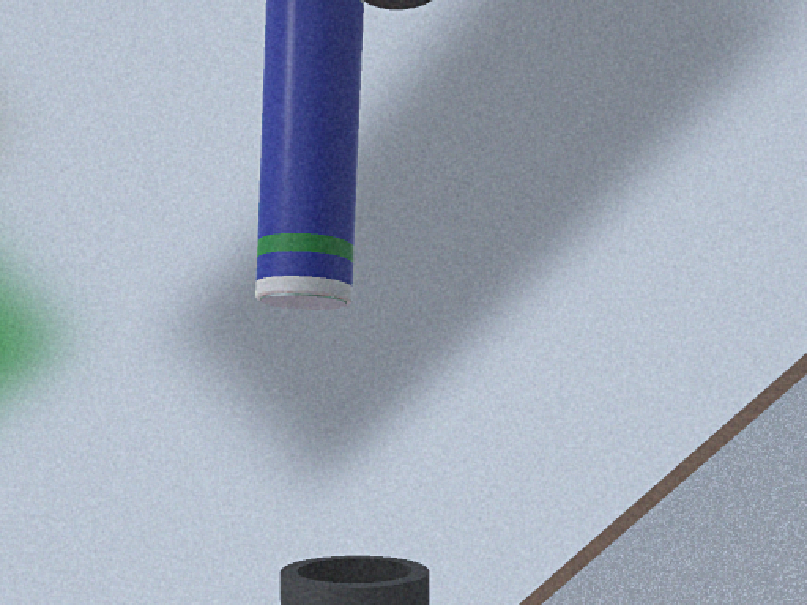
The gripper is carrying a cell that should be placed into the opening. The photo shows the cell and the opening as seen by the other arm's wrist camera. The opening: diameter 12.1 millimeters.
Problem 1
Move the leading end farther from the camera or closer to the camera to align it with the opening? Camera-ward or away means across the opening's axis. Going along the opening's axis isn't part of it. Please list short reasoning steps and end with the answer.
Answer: Leading end at (303, 303), opening at (354, 570)
Gap along the axis ≈ 28.4 mm
Pushed straight in, it lands at (306, 559)
Its miss has a component of 11.3 px farther from the camera
Scale that way ≈ 1.9 px/mm
Offset = 11.3 / 1.9 = 5.9 mm
Final answer: closer
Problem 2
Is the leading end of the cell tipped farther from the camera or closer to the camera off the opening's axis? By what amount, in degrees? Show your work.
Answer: Leading end at (303, 303)
30 mm back along its center line: (314, 22)
If it were straight, that would be at (300, 14)
The difference has a component of 6.5 px farther from the camera
At about 4.41 px/mm, that's 6.5 / 4.41 = 1.5 mm
Its tail end leans asin(1.5 / 30) = 3° that way, so its leading end points closer to the camera
Final answer: closer, 3°
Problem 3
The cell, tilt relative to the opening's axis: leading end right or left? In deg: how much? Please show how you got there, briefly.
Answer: Leading end at (303, 303)
30 mm back along its center line: (314, 22)
If it were straight, that would be at (300, 14)
The difference has a component of 13.9 px right
At about 9.4 px/mm, that's 13.9 / 9.4 = 1.5 mm
Its tail end leans asin(1.5 / 30) = 3° that way, so its leading end points left
Final answer: left, 3°
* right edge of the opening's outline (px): (411, 569)
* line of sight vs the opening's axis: 78°
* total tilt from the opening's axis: 4°
